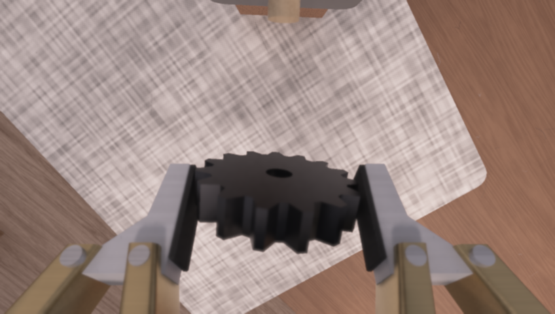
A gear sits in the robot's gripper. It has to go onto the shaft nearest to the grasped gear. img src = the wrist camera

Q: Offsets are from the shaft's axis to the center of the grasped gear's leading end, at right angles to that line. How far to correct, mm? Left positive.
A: 1 mm
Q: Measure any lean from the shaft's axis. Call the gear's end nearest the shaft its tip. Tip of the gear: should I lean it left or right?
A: Left.
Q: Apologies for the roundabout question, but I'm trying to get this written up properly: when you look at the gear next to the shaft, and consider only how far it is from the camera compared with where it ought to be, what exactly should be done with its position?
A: Move it closer to the camera
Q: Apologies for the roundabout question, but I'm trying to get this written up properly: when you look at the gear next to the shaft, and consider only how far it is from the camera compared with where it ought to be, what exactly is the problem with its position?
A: It's too far from the camera
